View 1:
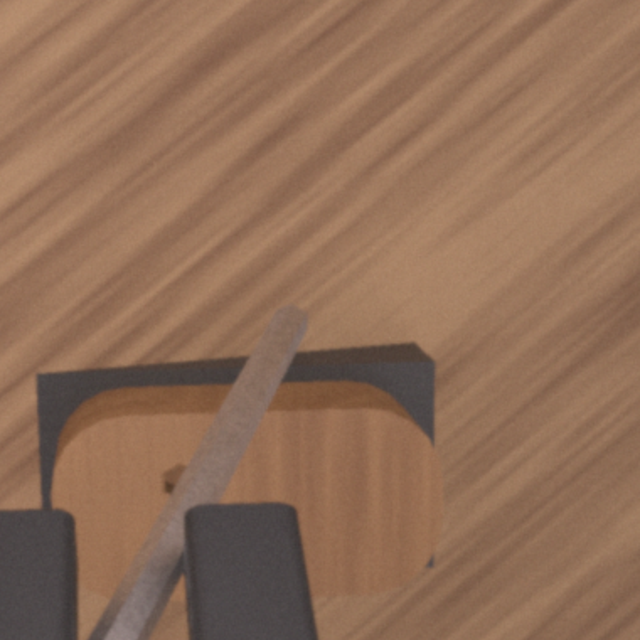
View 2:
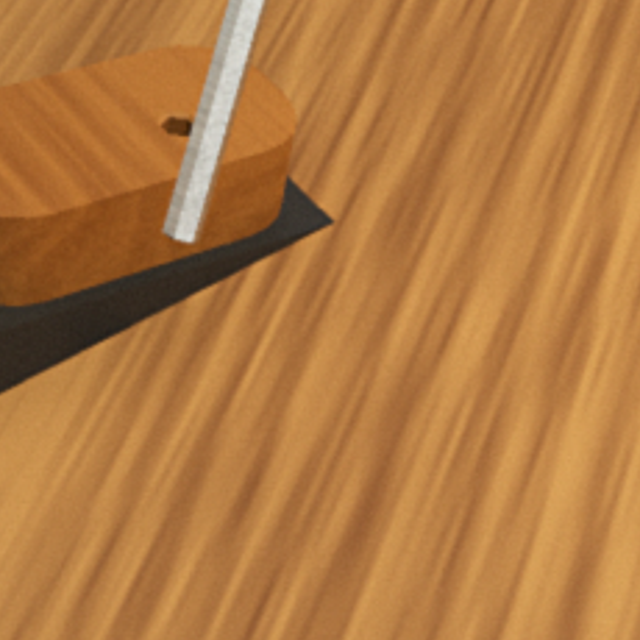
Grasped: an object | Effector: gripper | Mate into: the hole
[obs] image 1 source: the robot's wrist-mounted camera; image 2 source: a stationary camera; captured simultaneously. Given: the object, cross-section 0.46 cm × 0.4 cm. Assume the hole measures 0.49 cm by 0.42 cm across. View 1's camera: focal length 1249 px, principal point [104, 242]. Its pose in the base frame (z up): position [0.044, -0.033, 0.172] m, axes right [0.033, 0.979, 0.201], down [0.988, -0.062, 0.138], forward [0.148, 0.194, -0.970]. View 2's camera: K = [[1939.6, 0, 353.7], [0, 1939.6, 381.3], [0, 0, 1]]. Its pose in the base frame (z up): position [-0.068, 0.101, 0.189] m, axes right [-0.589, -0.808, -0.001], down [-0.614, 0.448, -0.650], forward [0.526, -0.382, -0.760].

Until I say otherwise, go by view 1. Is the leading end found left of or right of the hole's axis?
Right

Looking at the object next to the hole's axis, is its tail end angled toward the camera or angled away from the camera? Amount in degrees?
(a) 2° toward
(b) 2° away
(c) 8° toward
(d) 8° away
d

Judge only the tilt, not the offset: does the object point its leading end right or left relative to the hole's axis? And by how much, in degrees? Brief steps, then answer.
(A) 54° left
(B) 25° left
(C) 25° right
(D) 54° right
Leading end at [292, 318]
50 mm back along its center line: [167, 548]
If it were straight, that would be at [372, 436]
The difference has a component of 230.0 px left
At about 10.97 px/mm, that's 230.0 / 10.97 = 21.0 mm
Its tail end leans asin(21.0 / 50) = 25° that way, so its leading end points right
Final answer: C

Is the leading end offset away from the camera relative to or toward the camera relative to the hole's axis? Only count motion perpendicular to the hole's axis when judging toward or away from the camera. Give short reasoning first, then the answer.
View 1: leading end at [292, 318], hole at [180, 484]
View 2: leading end at [180, 238], hole at [179, 124]
Let g be the gap along the axis, d the offset away from view 1's camera, and s the offset to the right in view 1
s ≈ 20.9 mm
In view 1 it looks -18.5 mm out along the axis: 0.34 g + 0.93 d - 0.17 s = -18.5
In view 2 it looks -13.4 mm out along the axis: 0.82 g + 0.33 d - 0.47 s = -13.4
Solving: g = 2.5 mm, d = -17.0 mm
Final answer: Toward
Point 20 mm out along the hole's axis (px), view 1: [189, 542]
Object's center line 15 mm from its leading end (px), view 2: [214, 119]
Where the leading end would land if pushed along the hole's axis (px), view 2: [178, 253]
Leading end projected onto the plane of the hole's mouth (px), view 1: [290, 314]

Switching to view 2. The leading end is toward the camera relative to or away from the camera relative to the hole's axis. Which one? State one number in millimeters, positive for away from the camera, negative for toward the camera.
-26.8
